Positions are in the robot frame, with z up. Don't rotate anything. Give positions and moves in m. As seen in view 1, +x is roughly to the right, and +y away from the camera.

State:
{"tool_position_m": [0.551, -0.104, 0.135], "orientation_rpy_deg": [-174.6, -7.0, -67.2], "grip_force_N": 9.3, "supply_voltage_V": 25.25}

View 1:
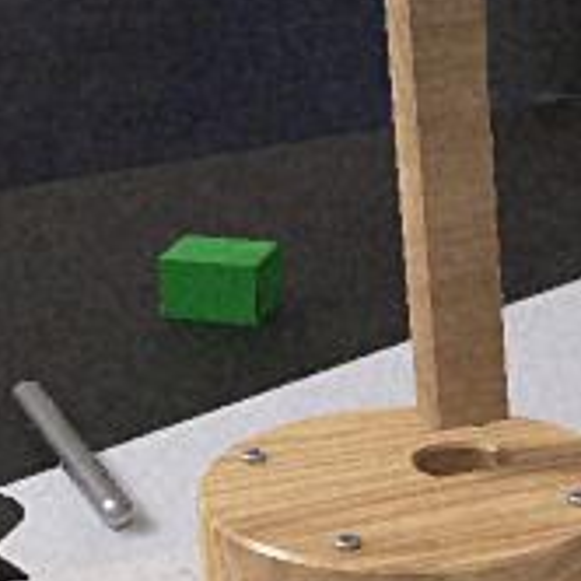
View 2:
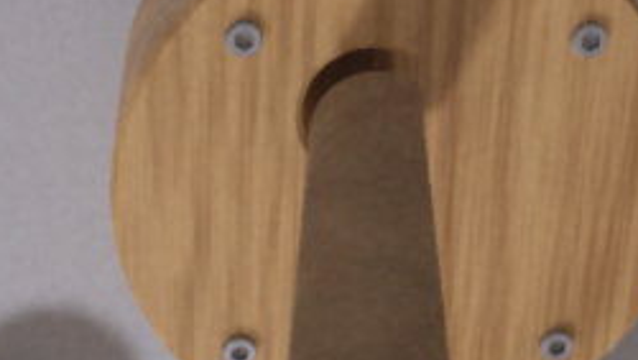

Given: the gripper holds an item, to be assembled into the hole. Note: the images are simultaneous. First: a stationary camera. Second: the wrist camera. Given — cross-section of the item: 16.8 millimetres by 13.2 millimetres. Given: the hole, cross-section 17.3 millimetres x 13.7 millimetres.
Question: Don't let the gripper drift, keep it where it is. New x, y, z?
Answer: [0.551, -0.104, 0.135]
